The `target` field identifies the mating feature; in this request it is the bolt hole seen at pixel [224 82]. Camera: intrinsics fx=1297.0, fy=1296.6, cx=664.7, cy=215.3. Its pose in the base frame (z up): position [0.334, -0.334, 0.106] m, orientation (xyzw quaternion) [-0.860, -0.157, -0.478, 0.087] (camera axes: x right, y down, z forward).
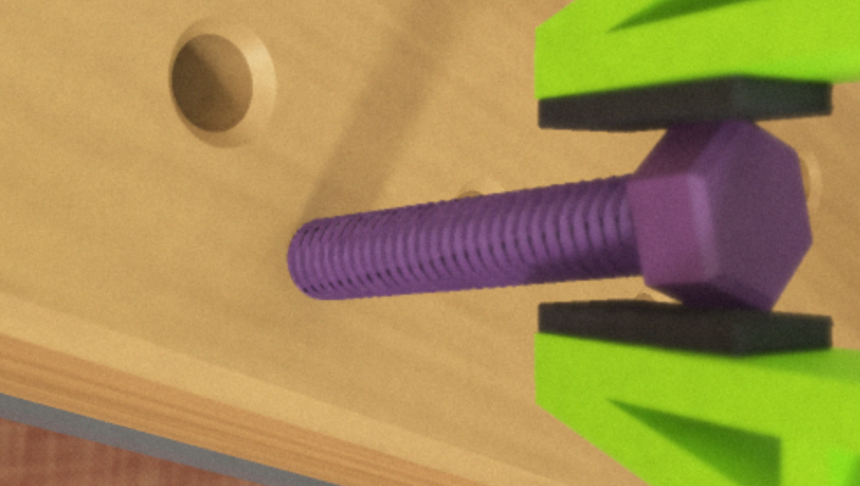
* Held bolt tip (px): (320, 260)
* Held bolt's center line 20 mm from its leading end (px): (549, 234)
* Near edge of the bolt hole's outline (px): (183, 80)
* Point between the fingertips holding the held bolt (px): (581, 215)
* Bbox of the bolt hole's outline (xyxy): [183, 32, 263, 131]
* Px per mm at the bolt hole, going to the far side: 14.6
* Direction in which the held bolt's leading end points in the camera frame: [-0.75, 0.09, 0.66]
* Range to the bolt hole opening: 7.7 cm

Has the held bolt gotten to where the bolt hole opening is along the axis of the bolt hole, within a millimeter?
Yes
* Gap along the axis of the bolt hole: 0.6 mm
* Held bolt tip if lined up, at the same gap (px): (231, 81)
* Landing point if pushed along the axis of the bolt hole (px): (314, 259)
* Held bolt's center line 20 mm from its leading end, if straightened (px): (594, 266)

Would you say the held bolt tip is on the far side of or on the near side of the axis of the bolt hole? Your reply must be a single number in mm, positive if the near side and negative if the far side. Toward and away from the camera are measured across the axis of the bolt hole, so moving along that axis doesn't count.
-6.1

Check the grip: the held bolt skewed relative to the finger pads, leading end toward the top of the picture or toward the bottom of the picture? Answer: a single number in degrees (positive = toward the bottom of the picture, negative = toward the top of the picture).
5

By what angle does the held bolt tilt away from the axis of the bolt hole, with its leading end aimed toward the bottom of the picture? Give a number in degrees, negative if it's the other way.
5

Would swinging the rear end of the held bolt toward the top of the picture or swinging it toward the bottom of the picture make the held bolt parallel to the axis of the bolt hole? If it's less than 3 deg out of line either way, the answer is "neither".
Down

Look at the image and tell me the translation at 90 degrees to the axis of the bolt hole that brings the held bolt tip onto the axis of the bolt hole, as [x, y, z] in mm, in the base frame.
[-9.7, 7.1, 0.0]

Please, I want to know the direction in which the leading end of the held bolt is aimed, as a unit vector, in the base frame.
[0.19, -0.02, -0.98]

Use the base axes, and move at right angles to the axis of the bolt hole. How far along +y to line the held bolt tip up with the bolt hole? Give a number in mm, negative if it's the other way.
7.1

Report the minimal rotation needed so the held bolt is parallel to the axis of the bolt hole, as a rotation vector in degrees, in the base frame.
[1, 11, 0]

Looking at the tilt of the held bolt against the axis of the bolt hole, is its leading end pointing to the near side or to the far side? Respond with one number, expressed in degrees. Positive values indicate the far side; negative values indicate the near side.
10

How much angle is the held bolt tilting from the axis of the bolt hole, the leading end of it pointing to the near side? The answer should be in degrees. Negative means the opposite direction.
-10
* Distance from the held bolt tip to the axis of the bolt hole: 12.1 mm
